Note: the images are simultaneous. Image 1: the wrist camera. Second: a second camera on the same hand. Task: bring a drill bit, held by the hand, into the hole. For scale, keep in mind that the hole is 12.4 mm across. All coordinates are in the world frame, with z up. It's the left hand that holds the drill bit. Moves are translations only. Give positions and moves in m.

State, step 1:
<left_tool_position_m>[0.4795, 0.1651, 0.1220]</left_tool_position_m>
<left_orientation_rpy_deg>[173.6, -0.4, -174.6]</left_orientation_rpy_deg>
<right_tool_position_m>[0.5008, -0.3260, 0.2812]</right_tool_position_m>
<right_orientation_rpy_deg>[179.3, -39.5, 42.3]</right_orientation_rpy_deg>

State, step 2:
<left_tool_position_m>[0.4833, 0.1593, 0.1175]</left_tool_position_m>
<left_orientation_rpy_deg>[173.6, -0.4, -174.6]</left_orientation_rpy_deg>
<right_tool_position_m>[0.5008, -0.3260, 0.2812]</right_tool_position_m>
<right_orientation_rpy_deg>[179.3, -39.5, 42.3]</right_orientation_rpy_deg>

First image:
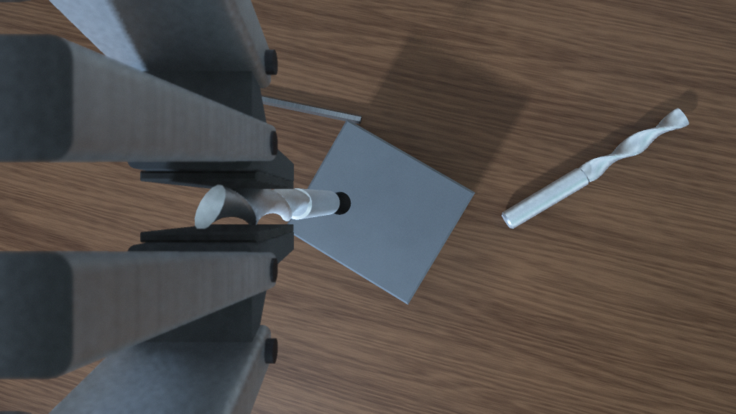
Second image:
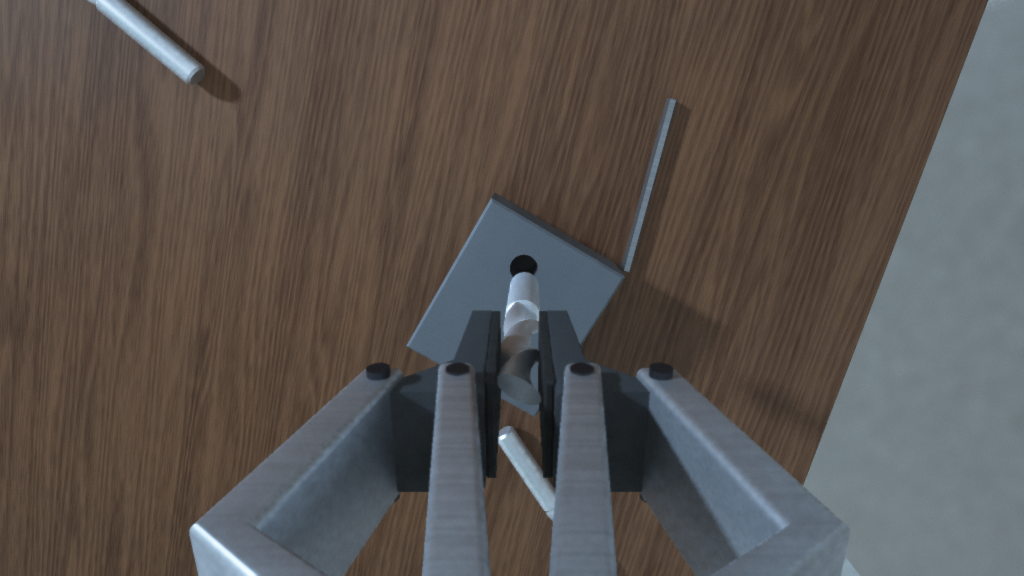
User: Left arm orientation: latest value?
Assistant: [173.6, -0.4, -174.6]

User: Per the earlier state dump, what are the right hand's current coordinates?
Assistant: [0.5008, -0.3260, 0.2812]
